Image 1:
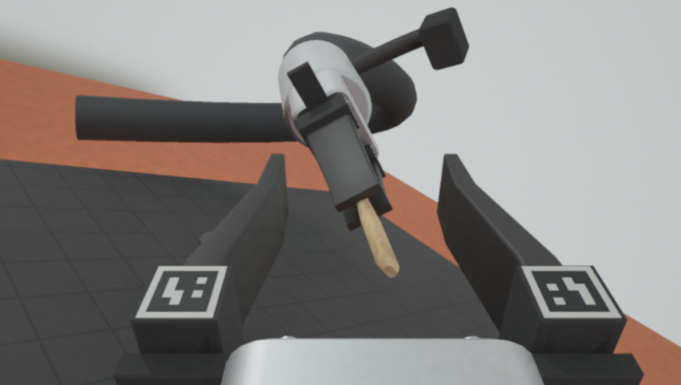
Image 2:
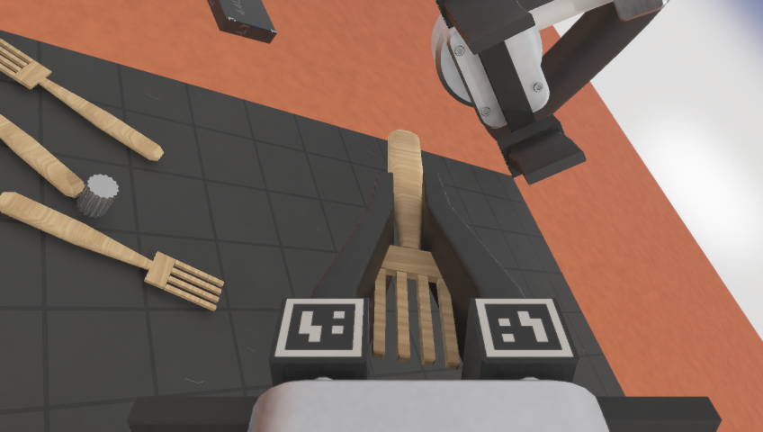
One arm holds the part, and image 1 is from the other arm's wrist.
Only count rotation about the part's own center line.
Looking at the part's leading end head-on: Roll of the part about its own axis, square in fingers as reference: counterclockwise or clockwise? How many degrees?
counterclockwise, 11.9°
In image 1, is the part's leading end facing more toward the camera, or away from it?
toward
